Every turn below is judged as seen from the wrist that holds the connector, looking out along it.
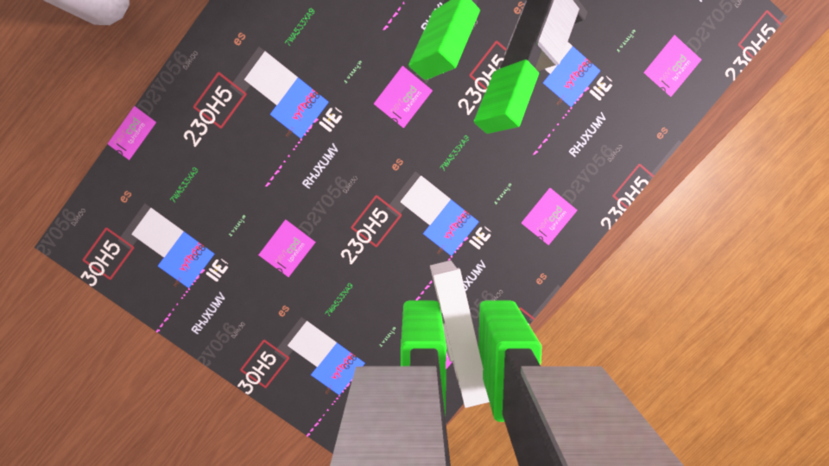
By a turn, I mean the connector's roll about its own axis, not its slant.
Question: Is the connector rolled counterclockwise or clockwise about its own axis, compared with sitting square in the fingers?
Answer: counterclockwise

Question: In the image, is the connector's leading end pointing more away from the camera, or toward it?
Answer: away

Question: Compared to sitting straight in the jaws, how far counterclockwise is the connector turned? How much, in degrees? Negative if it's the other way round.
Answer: 13
